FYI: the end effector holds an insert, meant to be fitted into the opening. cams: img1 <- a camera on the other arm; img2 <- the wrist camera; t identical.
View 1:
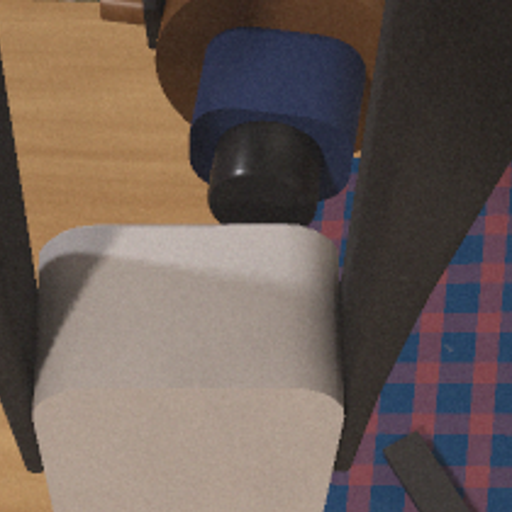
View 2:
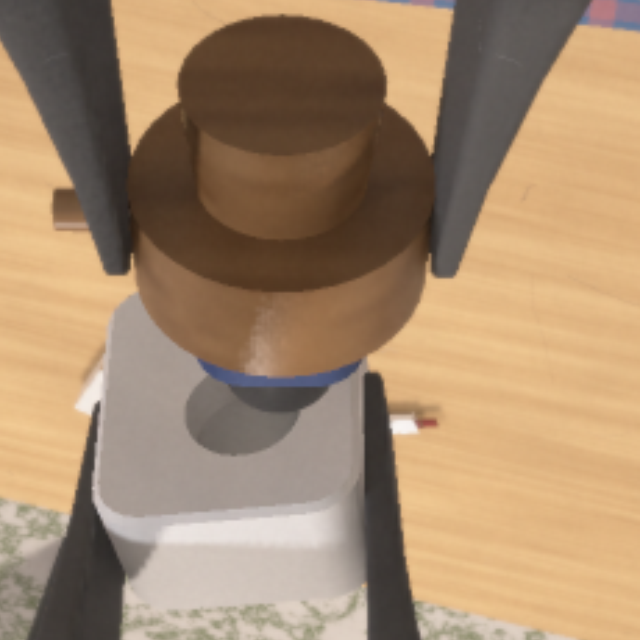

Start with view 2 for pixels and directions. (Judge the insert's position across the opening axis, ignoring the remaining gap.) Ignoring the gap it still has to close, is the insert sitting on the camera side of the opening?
Yes
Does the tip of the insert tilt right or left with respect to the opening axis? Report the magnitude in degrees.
9 degrees left
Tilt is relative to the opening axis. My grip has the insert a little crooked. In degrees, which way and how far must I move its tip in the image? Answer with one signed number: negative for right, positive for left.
-9°
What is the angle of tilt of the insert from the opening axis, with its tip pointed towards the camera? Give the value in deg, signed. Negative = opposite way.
-2
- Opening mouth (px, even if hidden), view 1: (206, 300)
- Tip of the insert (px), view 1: (260, 208)
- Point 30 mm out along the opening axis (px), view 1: (205, 50)
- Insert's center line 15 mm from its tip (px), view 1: (283, 83)
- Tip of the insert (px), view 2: (279, 372)
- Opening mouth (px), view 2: (242, 407)
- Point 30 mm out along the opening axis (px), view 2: (183, 204)
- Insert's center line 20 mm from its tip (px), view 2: (280, 230)
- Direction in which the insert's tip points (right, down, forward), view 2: [0.01, 0.61, 0.79]
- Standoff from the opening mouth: 8.6 mm
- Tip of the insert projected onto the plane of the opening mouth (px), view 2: (292, 424)
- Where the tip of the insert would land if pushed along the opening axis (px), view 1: (261, 284)
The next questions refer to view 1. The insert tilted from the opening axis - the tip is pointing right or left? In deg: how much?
10 degrees left
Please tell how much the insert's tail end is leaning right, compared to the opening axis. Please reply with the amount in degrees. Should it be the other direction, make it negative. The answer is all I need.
+10
